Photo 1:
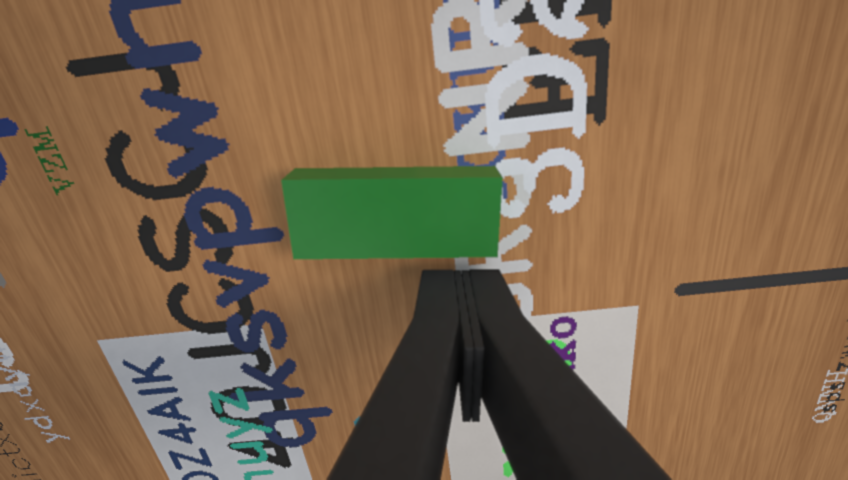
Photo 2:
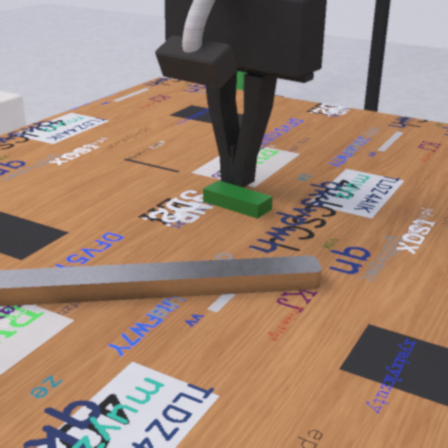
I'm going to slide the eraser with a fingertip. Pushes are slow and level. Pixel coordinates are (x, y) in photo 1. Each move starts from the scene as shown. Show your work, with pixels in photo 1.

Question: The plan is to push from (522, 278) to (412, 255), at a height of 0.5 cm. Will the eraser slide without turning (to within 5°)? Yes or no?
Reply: Center of mass: (395, 212)
Looking along the push, its line passes 1.3 cm left of the center of mass.
The fingertip meets that side 76° from head-on, so it slides along it, and the force ends up near the center of mass.
Answer: Yes

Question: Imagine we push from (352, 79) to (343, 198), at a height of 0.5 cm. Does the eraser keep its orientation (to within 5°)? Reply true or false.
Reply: Center of mass: (395, 212)
Looking along the push, its line passes 1.5 cm right of the center of mass.
Pushing on the right turns it counterclockwise.
Answer: false

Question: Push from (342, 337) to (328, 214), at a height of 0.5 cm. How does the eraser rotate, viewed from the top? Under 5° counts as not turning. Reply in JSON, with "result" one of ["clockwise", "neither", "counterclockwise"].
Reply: Center of mass: (395, 212)
Looking along the push, its line passes 1.9 cm left of the center of mass.
Pushing on the left turns it clockwise.
Answer: {"result": "clockwise"}

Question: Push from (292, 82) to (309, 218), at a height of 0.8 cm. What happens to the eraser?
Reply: Center of mass: (395, 212)
Looking along the push, its line passes 2.4 cm right of the center of mass.
Pushing on the right turns it counterclockwise.
Answer: It slides, and turns counterclockwise by about 35° (seen from above).

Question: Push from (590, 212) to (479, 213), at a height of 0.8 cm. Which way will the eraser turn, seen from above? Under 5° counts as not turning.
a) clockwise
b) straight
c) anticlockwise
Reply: Center of mass: (395, 212)
The line of the push goes through the center of mass.
That leaves almost no lever to turn it.
Answer: b

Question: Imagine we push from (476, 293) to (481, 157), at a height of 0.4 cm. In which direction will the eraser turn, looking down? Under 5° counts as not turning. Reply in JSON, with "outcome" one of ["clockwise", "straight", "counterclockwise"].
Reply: Center of mass: (395, 212)
Looking along the push, its line passes 2.4 cm right of the center of mass.
Pushing on the right turns it counterclockwise.
Answer: {"outcome": "counterclockwise"}
